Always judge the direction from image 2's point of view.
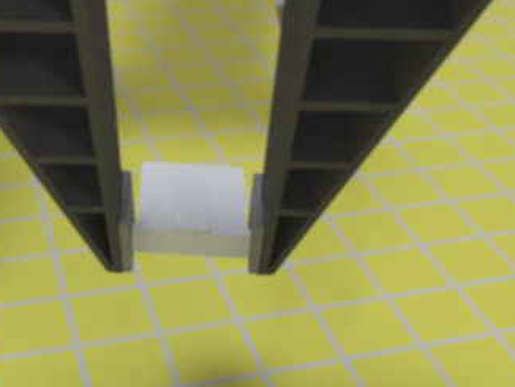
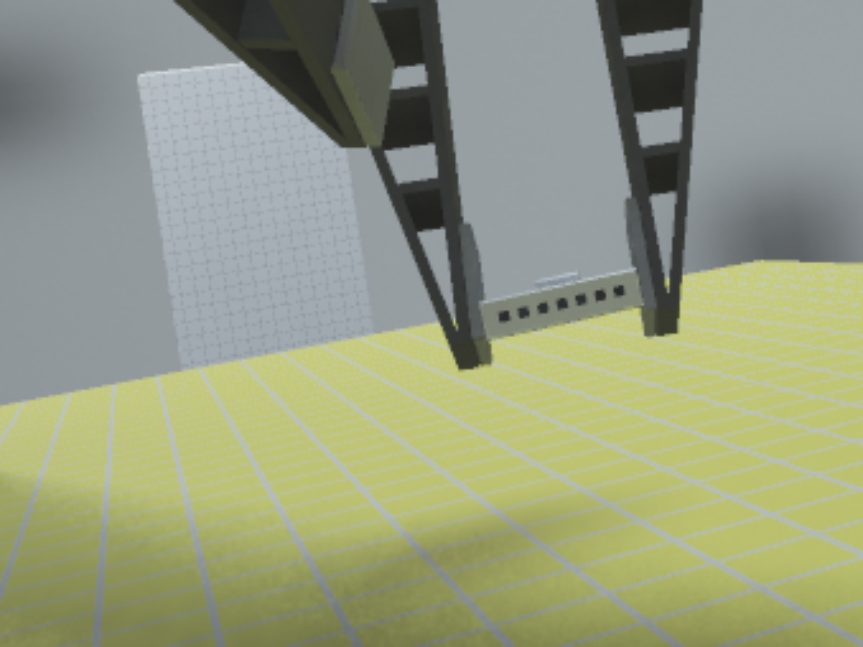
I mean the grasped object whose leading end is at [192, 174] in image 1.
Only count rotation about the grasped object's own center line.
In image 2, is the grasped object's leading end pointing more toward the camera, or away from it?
toward

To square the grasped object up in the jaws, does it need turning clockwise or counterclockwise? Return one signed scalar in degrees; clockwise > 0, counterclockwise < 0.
3.0

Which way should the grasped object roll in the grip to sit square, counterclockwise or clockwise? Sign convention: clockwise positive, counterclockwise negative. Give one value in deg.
3.0
